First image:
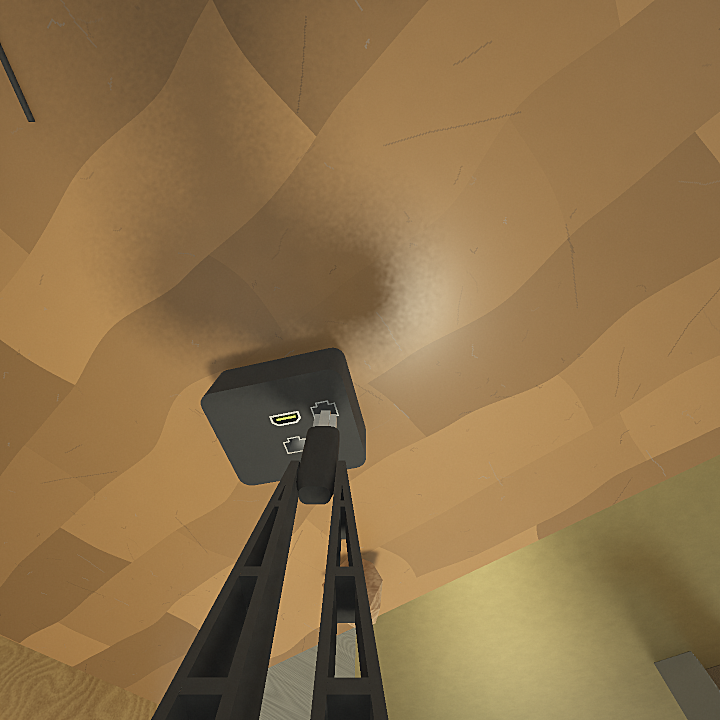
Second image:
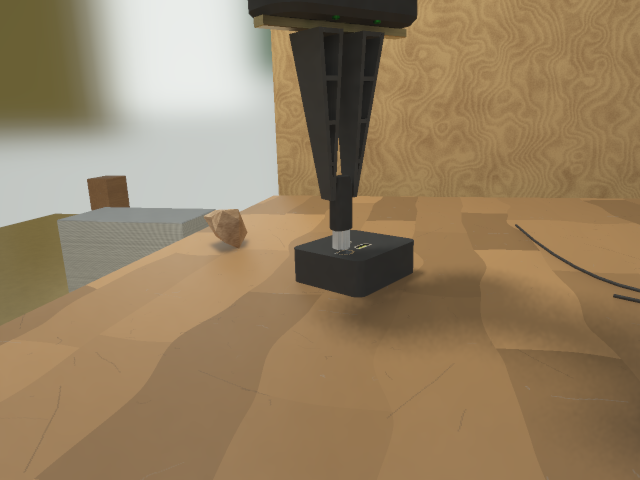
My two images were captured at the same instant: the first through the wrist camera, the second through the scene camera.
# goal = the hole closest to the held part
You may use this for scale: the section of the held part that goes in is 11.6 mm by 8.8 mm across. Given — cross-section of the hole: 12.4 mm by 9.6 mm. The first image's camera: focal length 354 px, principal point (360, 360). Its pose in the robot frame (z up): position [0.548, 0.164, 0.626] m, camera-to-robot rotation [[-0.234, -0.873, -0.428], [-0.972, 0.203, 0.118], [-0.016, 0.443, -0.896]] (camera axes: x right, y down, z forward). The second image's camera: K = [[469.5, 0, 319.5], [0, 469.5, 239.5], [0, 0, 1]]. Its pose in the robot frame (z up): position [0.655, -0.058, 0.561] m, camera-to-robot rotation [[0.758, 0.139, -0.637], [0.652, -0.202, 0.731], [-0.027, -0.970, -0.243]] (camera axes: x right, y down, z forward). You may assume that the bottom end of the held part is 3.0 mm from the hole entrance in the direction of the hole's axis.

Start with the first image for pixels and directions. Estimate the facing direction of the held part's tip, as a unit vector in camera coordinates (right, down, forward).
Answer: [0.00, -0.42, 0.91]

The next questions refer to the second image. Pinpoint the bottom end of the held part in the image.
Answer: (341, 248)

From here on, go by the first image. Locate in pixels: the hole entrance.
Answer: (324, 411)

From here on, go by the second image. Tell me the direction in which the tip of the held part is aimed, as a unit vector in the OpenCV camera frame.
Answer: [0.02, 0.96, 0.27]

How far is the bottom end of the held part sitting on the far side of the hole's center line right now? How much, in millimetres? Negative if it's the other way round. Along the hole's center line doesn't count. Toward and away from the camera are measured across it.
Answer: 1.6

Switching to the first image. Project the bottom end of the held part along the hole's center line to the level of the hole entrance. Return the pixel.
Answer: (326, 415)

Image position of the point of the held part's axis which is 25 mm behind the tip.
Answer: (321, 448)

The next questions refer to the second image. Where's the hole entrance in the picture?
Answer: (344, 252)

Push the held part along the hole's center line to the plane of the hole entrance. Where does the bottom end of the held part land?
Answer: (341, 251)

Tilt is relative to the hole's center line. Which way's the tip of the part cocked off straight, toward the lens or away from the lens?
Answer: Away

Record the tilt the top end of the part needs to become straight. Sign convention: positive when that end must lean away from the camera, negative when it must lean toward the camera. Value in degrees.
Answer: 2°

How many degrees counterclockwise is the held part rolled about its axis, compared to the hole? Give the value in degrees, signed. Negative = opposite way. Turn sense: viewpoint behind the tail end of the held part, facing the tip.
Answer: -14

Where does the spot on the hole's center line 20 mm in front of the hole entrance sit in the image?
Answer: (344, 226)

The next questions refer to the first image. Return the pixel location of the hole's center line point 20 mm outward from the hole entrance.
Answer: (320, 434)

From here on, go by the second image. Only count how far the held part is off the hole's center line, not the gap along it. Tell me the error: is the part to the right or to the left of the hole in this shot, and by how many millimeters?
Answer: To the left, 2.5 millimeters

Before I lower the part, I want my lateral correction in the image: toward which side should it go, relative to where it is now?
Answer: The right.

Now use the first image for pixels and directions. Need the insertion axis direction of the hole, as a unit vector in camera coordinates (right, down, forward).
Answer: [0.02, -0.44, 0.90]

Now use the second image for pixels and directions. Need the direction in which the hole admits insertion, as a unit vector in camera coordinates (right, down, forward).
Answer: [0.03, 0.97, 0.24]

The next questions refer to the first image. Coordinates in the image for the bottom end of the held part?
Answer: (326, 418)
